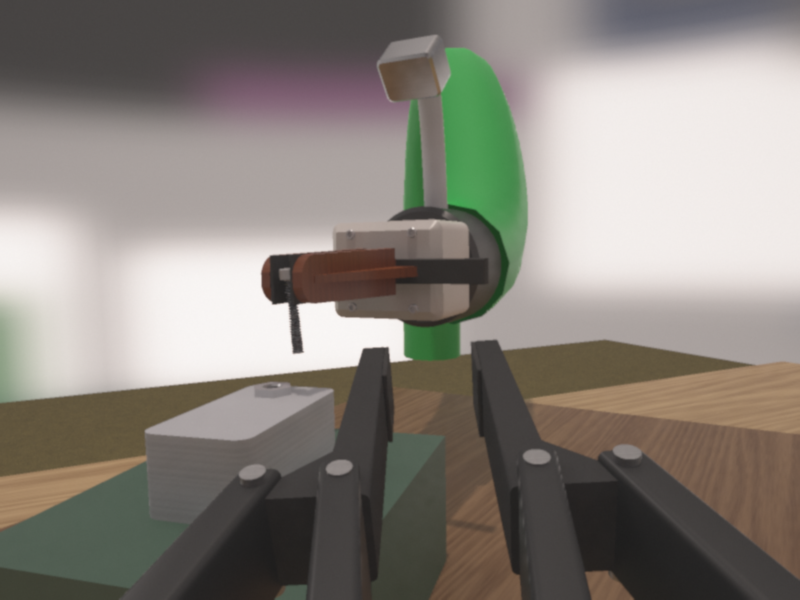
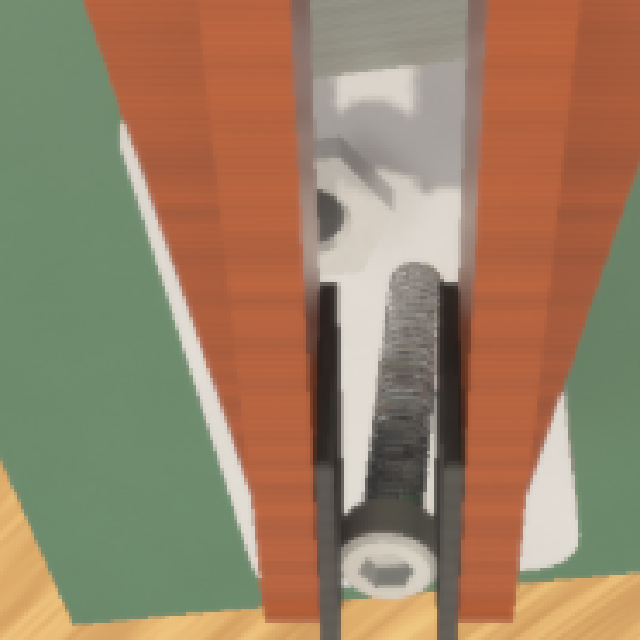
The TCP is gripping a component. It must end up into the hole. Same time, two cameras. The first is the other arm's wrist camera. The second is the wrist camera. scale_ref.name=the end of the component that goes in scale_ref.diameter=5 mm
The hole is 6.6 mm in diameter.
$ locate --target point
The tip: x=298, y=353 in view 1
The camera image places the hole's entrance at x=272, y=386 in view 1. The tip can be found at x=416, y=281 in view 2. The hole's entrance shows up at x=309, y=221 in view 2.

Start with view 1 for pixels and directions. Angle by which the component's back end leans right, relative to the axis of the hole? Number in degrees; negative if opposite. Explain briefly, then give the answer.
Tip at x=298, y=353
30 mm back along its center line: x=289, y=276
If it were straight, that would be at x=295, y=275
The difference has a component of 5.6 px left
At about 2.64 px/mm, that's 5.6 / 2.64 = 2.1 mm
Its back end leans asin(2.1 / 30) = 4° that way, so its tip points right
Answer: -4
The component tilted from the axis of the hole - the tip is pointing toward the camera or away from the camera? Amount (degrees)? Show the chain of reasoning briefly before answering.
If it were straight, the component would be seen about 81° from end-on
It's seen about 83° from end-on
Its back end leans 83 - 81 = 2° away from the camera, so its tip points toward the camera
Answer: Toward, 2°
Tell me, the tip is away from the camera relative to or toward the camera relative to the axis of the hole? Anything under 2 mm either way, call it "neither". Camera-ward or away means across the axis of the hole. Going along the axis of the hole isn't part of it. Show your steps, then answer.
View 1: tip at x=298, y=353, hole at x=272, y=386
View 2: tip at x=416, y=281, hole at x=309, y=221
Let g be the gap along the axis, d the offset away from view 1's camera, and s the offset to the right in view 1
s ≈ 10.4 mm
In view 1 it looks 12.0 mm out along the axis: 0.98 g + 0.21 d = 12.0
In view 2 it looks 4.7 mm out along the axis: 0.64 g - 0.59 d - 0.49 s = 4.7
Solving: g = 12.8 mm, d = -2.7 mm
Answer: Toward
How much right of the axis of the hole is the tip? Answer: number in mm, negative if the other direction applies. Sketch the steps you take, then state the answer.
Tip at x=298, y=353, hole at x=272, y=386
Gap along the axis ≈ 12.9 mm
Pushed straight in, it lands at x=299, y=385
Its miss has a component of 27.0 px right
Scale that way ≈ 2.61 px/mm
Offset = 27.0 / 2.61 = 10.3 mm
Answer: 10.3
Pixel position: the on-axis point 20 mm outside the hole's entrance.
x=270, y=335
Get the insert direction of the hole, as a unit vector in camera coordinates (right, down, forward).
[0.02, 1.00, 0.10]
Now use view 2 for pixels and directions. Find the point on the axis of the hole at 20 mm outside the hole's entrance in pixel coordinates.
x=303, y=370
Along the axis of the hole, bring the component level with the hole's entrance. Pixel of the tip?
x=415, y=188
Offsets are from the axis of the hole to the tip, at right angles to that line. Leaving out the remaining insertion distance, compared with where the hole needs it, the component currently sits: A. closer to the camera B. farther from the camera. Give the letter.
A
